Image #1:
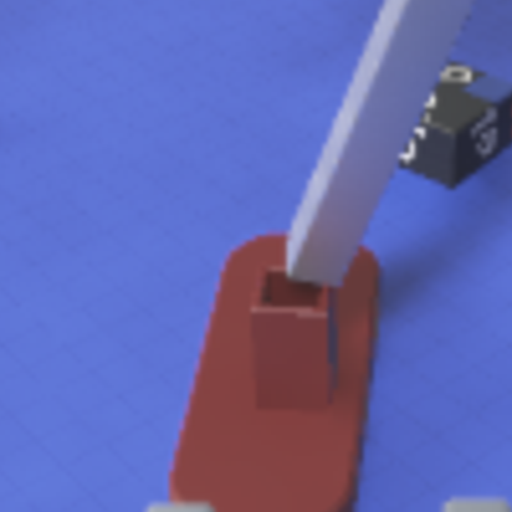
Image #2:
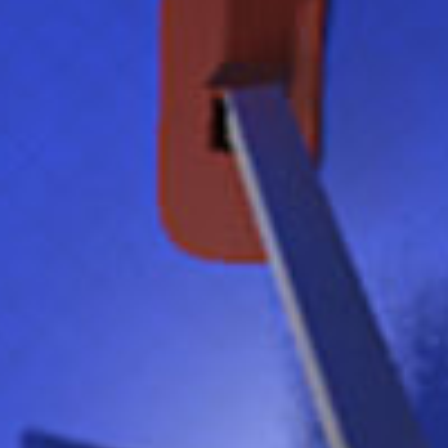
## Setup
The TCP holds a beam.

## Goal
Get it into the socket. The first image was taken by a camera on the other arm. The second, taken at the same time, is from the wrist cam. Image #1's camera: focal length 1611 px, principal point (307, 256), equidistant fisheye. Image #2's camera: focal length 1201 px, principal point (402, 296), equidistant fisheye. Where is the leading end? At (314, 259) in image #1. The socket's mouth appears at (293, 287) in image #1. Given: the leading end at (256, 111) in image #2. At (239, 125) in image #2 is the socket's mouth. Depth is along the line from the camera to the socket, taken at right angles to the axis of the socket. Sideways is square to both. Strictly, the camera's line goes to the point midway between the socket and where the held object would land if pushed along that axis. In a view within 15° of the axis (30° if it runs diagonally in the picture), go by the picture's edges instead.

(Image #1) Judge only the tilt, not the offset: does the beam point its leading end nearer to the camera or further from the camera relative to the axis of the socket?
further
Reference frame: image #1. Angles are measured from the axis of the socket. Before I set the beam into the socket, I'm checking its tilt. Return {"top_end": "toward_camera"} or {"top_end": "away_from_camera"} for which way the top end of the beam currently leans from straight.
{"top_end": "toward_camera"}
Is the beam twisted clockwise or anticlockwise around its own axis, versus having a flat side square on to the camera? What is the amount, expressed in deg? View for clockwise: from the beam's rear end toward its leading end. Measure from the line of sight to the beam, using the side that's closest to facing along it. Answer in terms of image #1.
Unclear from this view: somewhere between 5° clockwise and 30° anticlockwise. I'd look again from closer, or from another side.
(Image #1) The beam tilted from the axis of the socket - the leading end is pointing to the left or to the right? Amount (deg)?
16° left
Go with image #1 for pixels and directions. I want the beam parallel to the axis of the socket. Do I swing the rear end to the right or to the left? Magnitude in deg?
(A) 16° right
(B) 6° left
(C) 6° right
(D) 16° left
D
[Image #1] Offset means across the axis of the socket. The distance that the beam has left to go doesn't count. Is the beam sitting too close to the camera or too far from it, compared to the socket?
Too far
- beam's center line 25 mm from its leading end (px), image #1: (352, 174)
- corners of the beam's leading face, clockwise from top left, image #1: (288, 232), (342, 242), (340, 287), (286, 277)
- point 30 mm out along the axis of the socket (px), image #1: (287, 145)
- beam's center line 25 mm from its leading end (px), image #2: (284, 188)
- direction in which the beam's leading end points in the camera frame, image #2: [-0.27, -0.62, 0.73]
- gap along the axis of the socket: 3.6 mm
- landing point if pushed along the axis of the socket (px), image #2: (258, 106)
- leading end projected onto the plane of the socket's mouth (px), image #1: (315, 276)
